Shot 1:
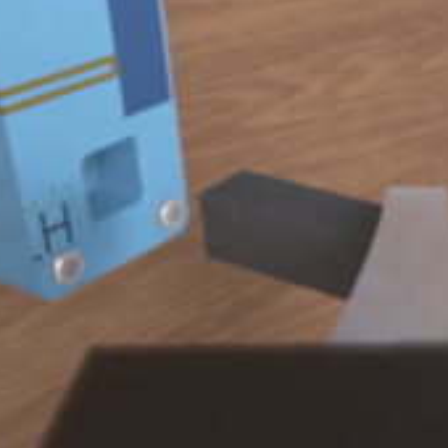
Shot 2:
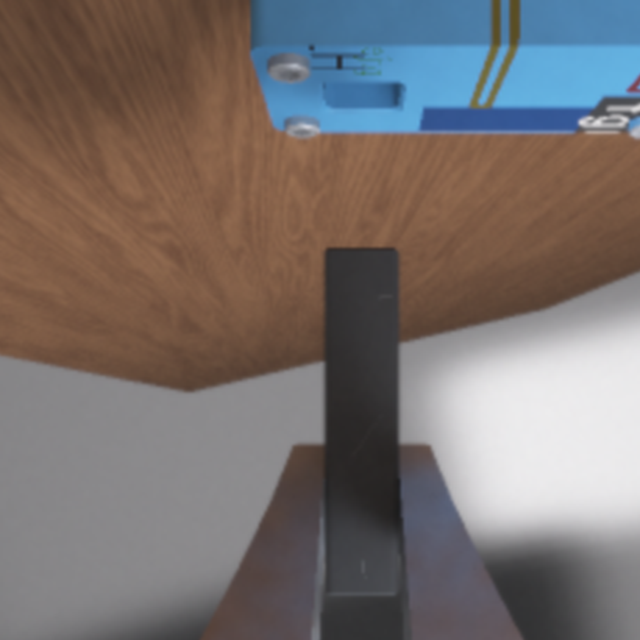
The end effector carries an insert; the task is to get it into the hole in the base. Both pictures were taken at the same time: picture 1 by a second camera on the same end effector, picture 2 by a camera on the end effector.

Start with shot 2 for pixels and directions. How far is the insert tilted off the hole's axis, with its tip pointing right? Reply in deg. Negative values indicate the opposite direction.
0.0

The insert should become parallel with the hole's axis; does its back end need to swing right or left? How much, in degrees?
0.0 deg

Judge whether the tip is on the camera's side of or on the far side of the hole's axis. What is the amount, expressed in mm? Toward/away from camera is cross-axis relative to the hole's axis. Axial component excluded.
0.0 mm
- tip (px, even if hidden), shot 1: (224, 212)
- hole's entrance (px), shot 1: (116, 180)
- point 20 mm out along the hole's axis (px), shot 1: (198, 204)
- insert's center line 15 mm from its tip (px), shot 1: (294, 232)
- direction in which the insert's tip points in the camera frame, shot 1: [-0.86, -0.24, 0.45]
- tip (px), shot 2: (361, 253)
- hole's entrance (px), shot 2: (362, 98)
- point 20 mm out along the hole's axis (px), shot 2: (362, 218)
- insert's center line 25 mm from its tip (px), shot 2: (361, 398)
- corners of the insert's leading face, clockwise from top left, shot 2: (327, 247), (395, 247), (392, 259), (330, 259)
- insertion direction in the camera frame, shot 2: [0.00, -1.00, -0.06]
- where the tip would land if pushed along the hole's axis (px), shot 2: (361, 98)
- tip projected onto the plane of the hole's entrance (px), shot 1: (116, 181)
